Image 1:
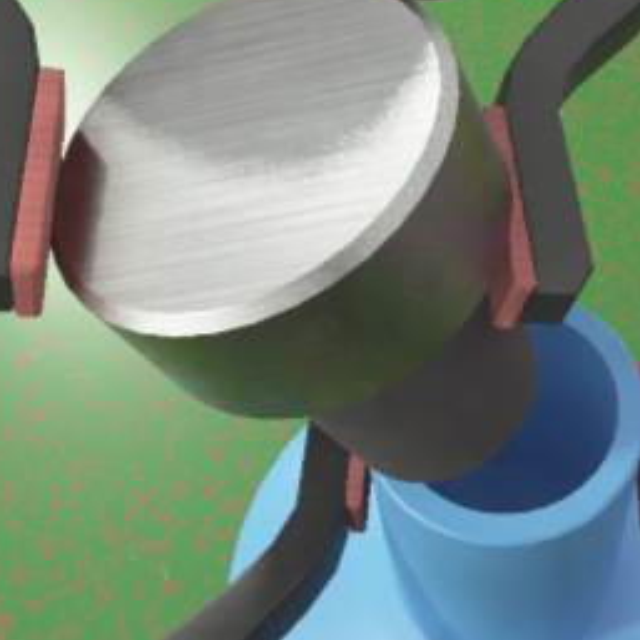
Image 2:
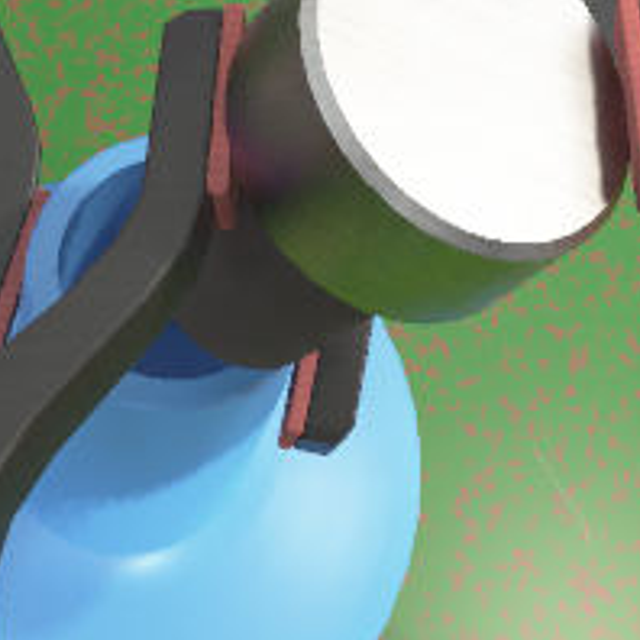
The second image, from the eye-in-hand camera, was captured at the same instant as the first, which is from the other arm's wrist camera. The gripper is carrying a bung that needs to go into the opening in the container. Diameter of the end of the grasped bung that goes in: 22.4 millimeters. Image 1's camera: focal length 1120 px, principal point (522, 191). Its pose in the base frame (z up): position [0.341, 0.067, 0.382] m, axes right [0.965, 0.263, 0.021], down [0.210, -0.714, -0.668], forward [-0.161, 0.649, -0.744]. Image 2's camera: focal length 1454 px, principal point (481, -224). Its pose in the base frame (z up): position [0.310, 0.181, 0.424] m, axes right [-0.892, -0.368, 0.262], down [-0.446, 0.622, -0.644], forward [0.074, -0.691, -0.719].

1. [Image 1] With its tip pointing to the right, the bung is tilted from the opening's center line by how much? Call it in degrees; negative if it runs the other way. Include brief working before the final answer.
Tip at (437, 382)
30 mm back along its center line: (302, 208)
If it were straight, that would be at (419, 191)
The difference has a component of 118.2 px to the left
At about 13.2 px/mm, that's 118.2 / 13.2 = 9.0 mm
Its rear end leans asin(9.0 / 30) = 17° that way, so its tip points to the right
=> 17
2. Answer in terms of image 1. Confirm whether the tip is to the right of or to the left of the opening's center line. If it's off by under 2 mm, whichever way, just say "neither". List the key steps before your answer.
Tip at (437, 382), opening at (504, 404)
Gap along the axis ≈ 3.8 mm
Pushed straight in, it lands at (438, 401)
Its miss has a component of 65.7 px to the left
Scale that way ≈ 10.05 px/mm
Offset = 65.7 / 10.05 = 6.5 mm
=> left
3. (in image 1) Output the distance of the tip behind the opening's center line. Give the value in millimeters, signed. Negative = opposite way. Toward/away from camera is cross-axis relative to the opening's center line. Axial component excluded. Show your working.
Image 1: tip at (437, 382), opening at (504, 404)
Image 2: tip at (251, 261), opening at (179, 261)
Let g be the gap along the axis, d the offset away from image 1's camera, and s the offset to the right in image 1
s ≈ -6.5 mm
In image 1 it looks 2.0 mm out along the axis: 0.46 g + 0.88 d + 0.06 s = 2.0
In image 2 it looks 1.6 mm out along the axis: 0.45 g - 0.89 d - 0.07 s = 1.6
Solving: g = 3.9 mm, d = 0.7 mm
=> 0.7
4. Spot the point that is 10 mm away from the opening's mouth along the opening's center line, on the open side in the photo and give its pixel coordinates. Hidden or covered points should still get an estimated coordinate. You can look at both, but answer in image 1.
(504, 353)
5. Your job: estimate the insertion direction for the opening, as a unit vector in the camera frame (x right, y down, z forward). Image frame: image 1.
[-0.01, 0.62, 0.78]
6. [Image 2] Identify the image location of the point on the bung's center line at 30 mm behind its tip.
(416, 119)
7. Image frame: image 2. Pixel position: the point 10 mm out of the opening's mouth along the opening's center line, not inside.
(194, 211)
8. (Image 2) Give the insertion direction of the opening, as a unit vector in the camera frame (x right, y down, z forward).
[-0.28, 0.69, 0.67]
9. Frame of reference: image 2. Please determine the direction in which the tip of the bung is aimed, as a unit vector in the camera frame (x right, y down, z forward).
[-0.55, 0.59, 0.59]
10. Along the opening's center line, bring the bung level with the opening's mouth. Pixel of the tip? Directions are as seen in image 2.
(245, 279)
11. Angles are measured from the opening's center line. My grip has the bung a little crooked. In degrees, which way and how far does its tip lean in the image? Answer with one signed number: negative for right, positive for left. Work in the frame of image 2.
17°
